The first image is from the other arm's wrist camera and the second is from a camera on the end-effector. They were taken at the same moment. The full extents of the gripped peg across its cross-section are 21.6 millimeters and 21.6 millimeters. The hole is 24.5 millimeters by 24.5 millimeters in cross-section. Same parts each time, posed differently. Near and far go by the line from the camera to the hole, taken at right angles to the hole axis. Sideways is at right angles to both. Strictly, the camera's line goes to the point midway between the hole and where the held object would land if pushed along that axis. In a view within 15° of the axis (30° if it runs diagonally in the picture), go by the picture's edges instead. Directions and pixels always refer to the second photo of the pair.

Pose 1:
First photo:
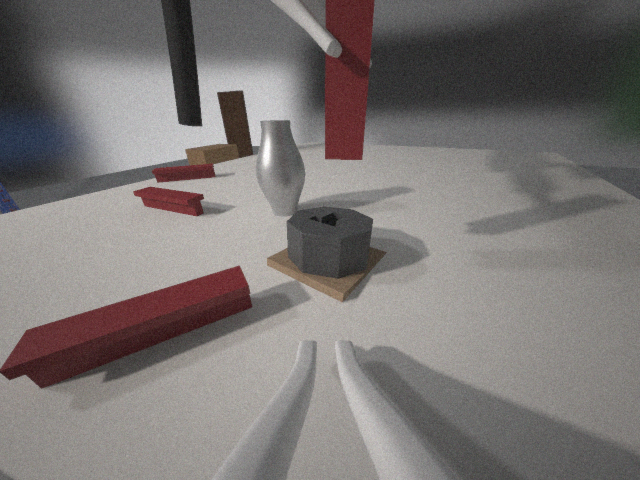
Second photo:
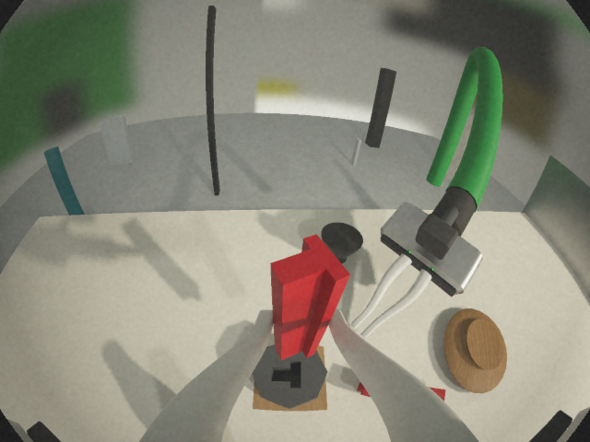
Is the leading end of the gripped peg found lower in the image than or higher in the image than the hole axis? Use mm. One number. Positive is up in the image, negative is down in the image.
11.2
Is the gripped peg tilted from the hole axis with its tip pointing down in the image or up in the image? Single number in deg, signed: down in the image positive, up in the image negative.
0
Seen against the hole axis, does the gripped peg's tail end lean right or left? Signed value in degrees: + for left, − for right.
-3
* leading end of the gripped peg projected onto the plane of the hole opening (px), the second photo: (292, 362)
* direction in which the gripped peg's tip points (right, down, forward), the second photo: [-0.06, 0.77, 0.63]

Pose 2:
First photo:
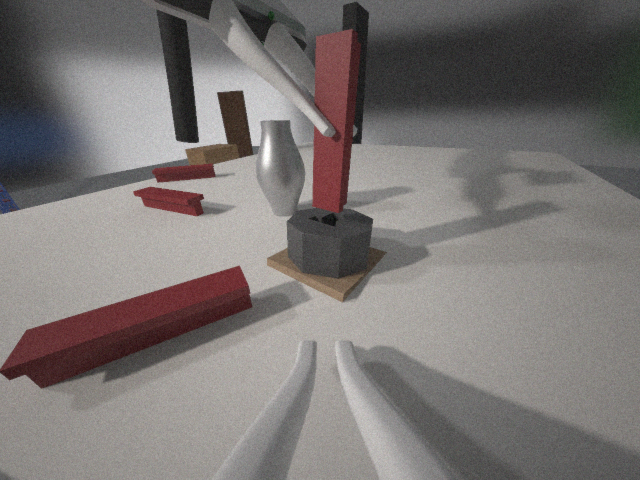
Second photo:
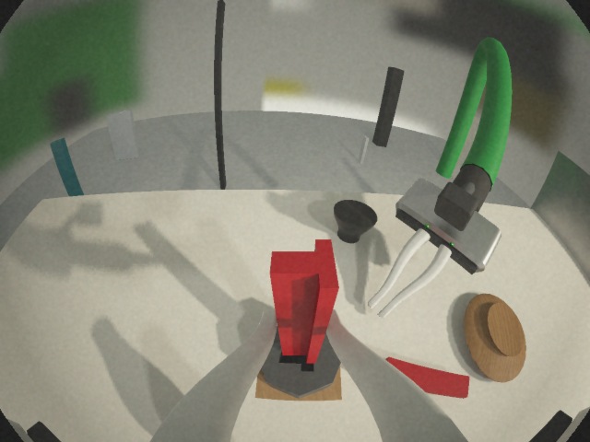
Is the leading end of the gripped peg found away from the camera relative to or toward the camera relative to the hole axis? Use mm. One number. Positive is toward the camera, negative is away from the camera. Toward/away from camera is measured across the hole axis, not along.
-2.2
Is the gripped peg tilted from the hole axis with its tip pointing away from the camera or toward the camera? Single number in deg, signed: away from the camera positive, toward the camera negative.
-1
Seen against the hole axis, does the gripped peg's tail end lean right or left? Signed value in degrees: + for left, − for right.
0
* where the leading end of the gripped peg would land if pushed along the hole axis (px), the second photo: (298, 352)
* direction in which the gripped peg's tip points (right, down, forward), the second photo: [0.00, 0.78, 0.62]

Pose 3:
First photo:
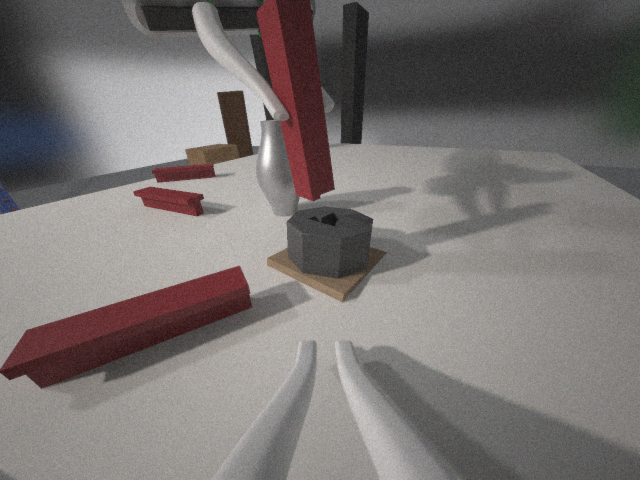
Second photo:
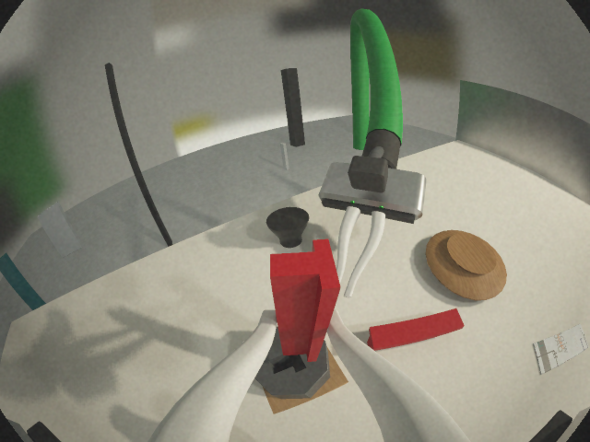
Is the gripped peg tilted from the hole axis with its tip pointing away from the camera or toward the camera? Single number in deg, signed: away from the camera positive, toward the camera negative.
8
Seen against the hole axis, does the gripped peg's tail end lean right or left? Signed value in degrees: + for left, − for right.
-8
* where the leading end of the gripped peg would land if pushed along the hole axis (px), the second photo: (303, 356)
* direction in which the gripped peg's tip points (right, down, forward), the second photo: [0.00, 0.77, 0.63]

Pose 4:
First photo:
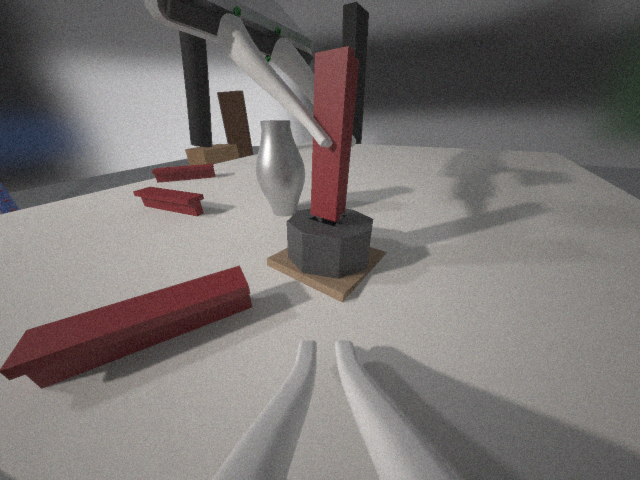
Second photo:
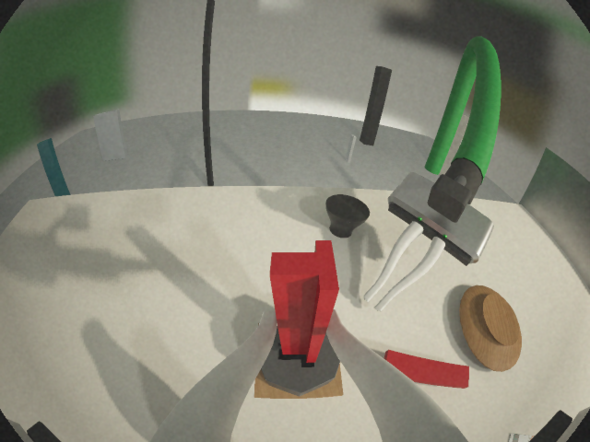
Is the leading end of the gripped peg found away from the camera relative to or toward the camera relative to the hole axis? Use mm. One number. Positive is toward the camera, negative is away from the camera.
-1.6
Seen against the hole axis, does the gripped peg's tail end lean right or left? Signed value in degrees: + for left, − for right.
1
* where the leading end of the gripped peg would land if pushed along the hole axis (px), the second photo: (298, 349)
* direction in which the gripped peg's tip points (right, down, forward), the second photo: [0.00, 0.77, 0.63]

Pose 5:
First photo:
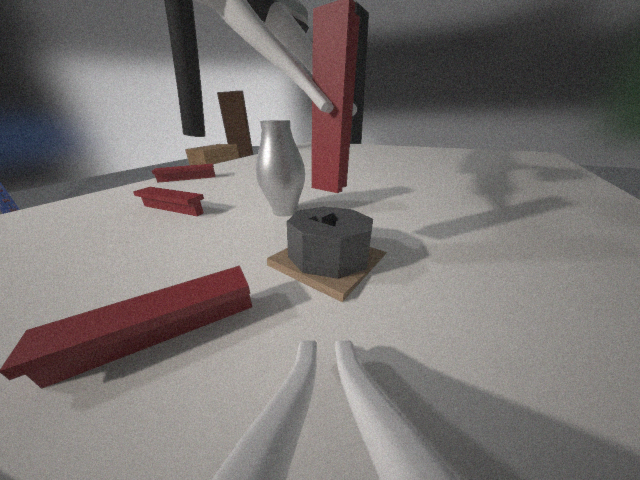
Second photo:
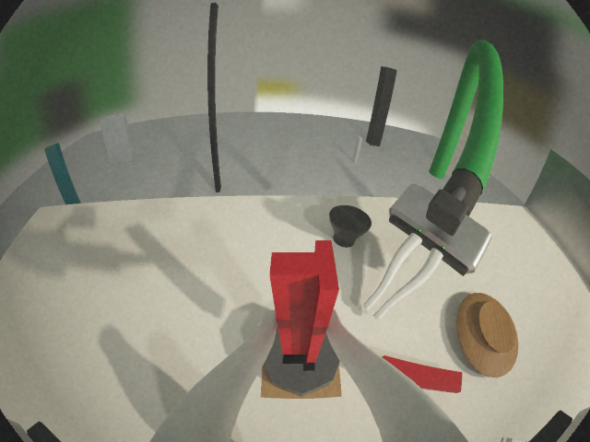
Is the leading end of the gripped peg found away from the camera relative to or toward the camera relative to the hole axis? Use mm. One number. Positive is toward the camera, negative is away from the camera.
0.0
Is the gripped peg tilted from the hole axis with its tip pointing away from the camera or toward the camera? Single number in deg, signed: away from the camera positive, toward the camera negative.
0
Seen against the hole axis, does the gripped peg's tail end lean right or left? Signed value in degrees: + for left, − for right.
0
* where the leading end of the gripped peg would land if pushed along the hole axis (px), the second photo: (298, 356)
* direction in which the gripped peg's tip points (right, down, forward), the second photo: [0.00, 0.77, 0.63]
